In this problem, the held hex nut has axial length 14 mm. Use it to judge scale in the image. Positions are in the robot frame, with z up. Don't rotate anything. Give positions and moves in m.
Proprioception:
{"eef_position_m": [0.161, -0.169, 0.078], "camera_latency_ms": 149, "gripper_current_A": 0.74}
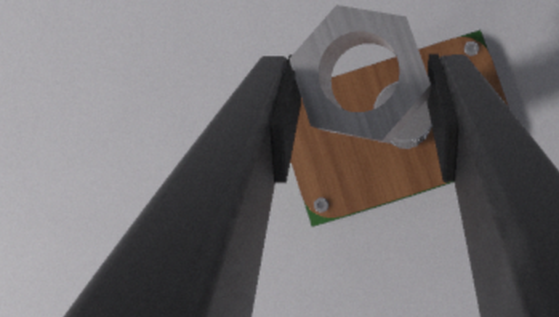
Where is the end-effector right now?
[0.161, -0.169, 0.078]
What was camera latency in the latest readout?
149 ms
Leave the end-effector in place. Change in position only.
[0.000, 0.000, 0.000]
